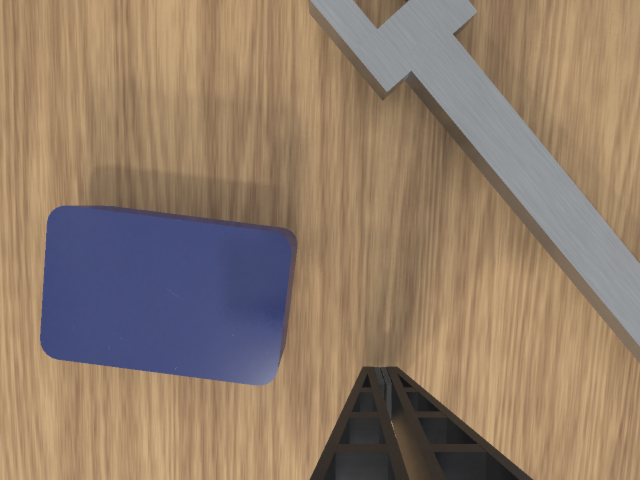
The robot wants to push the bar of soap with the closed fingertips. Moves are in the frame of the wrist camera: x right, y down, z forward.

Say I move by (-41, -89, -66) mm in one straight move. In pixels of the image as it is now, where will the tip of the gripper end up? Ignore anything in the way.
(248, 112)

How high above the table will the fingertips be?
64 mm

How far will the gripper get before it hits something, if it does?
All the way
